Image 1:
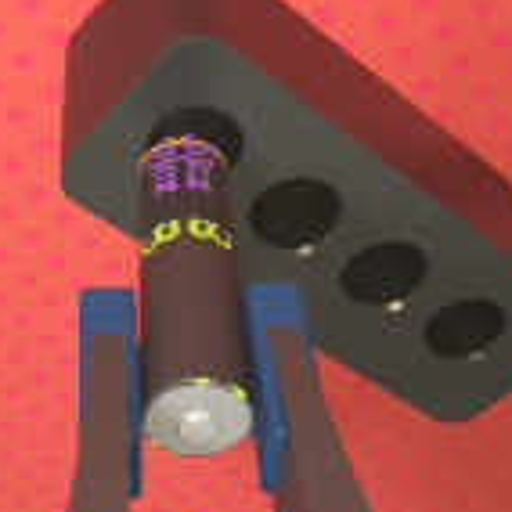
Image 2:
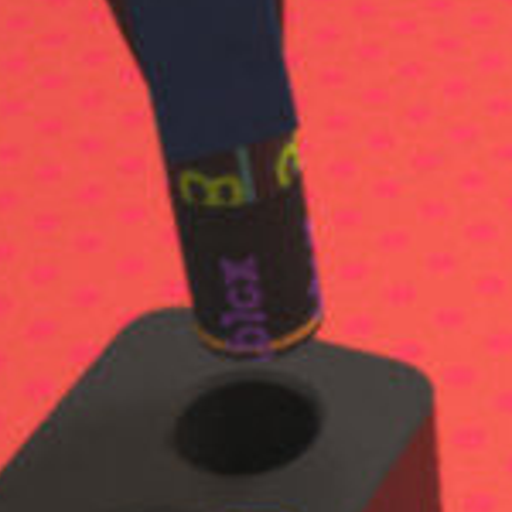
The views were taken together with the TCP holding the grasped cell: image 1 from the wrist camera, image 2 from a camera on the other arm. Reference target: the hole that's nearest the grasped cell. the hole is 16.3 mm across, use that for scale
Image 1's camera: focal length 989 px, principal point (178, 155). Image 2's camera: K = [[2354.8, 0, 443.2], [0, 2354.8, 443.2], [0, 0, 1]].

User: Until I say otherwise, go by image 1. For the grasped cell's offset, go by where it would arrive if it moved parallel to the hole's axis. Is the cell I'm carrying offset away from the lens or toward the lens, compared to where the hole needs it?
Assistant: It's offset toward the lens.
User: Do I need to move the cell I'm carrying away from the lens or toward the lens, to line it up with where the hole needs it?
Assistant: I need to move it away from the lens.
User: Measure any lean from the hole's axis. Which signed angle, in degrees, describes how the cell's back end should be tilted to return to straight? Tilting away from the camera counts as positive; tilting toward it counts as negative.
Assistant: -2°
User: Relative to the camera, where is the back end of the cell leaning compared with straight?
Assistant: Away from the camera
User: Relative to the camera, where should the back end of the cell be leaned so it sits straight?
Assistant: Toward the camera
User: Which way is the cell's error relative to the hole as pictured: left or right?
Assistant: Left
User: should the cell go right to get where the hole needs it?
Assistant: yes
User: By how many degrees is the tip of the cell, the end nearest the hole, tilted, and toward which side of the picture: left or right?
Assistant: 2° to the right
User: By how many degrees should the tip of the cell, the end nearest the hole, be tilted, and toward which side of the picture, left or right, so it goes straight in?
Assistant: 2° to the left
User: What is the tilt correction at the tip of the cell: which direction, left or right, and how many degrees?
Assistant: Left, 2°
